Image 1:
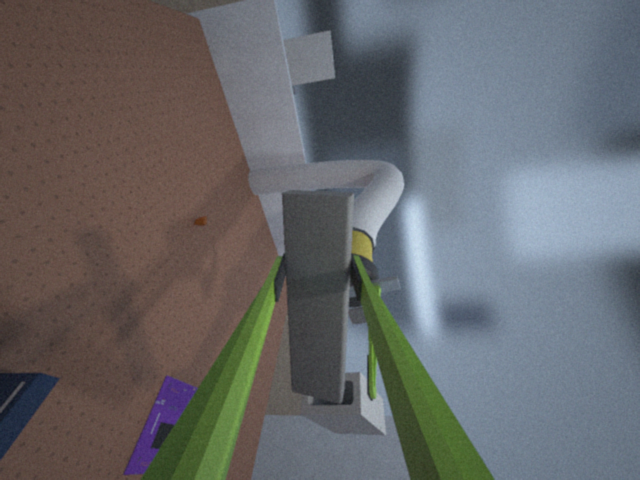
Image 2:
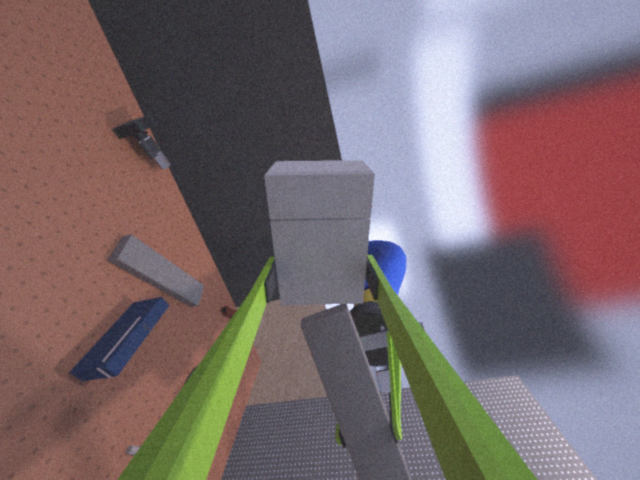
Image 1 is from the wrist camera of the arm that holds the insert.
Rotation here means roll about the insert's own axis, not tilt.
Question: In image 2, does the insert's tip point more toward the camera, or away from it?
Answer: Toward
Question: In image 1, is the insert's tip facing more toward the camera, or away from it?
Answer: Away
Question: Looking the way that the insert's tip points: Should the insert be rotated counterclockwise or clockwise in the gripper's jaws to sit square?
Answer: Counterclockwise
